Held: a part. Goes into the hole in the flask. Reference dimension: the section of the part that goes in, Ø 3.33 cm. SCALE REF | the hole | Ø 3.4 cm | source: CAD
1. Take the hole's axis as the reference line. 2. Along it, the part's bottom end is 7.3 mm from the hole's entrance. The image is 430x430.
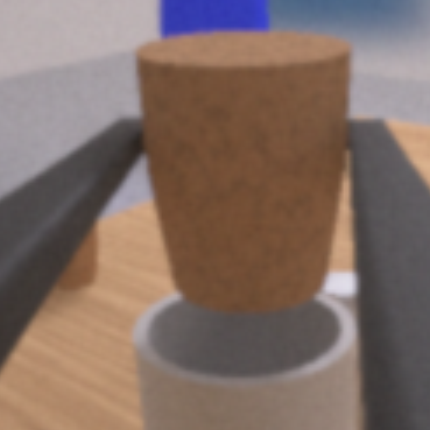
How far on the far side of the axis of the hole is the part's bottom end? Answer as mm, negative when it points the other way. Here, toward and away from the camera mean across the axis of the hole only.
4.6

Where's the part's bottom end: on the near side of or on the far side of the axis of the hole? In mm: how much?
Far side, 4.6 mm

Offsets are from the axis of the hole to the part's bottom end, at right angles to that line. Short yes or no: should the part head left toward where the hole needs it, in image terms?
Yes

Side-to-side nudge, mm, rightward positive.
-1.4 mm

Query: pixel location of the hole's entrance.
[244, 327]

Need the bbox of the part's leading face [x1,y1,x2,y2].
[174, 248, 326, 313]

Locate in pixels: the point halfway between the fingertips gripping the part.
[250, 128]

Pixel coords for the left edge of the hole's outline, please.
[147, 329]

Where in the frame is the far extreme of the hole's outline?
[242, 286]

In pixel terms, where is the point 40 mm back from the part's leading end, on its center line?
[243, 53]

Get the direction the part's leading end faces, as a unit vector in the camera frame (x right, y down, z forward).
[0.00, 0.98, 0.22]

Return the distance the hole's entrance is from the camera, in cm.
15.0 cm

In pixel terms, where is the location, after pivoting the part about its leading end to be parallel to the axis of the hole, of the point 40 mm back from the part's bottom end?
[243, 53]

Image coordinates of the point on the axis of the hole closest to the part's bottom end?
[242, 290]

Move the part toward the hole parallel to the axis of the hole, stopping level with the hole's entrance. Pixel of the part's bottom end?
[251, 314]
